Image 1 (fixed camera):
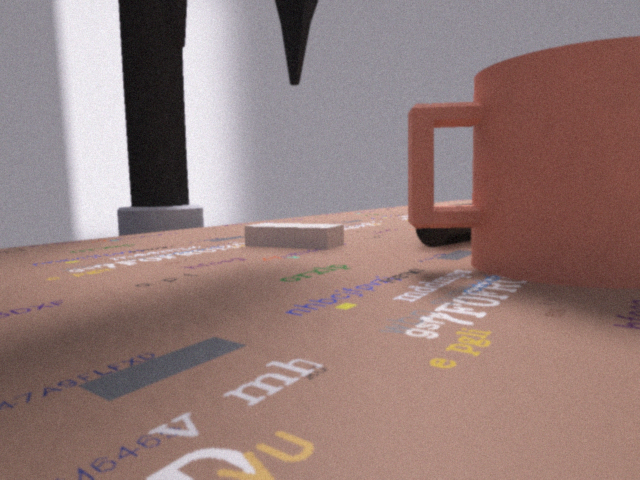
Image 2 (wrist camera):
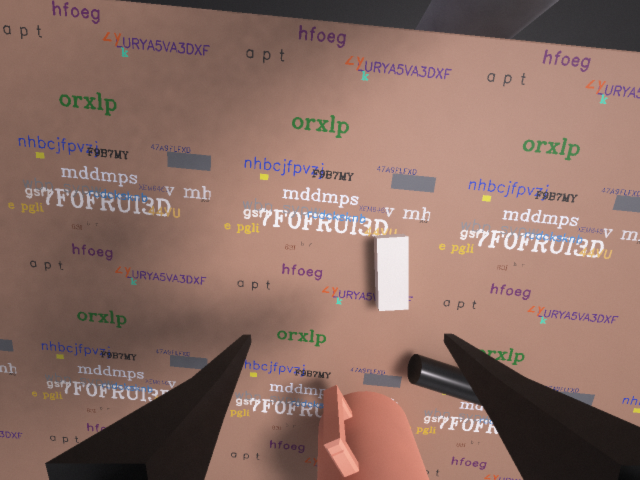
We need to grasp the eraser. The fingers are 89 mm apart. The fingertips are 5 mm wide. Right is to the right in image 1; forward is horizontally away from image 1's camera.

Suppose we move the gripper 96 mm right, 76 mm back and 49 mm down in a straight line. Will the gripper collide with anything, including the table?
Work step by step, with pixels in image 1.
Path of the gripper's tip: (246, 69) to (477, 147)
Height above the table: 99 mm to 49 mm
After 117 mm, a finger hits the mug at (481, 84).
Answer: Yes.
